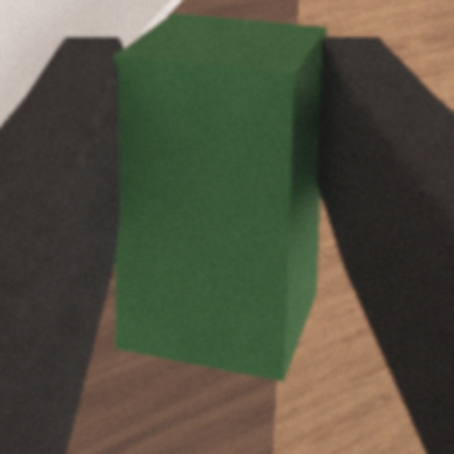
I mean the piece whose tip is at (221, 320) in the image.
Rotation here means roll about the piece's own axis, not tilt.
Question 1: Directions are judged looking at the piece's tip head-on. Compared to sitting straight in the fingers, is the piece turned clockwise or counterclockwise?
Counterclockwise

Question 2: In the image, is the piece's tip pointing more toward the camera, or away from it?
Away

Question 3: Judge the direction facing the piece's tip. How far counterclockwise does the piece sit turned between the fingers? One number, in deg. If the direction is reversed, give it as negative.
+18
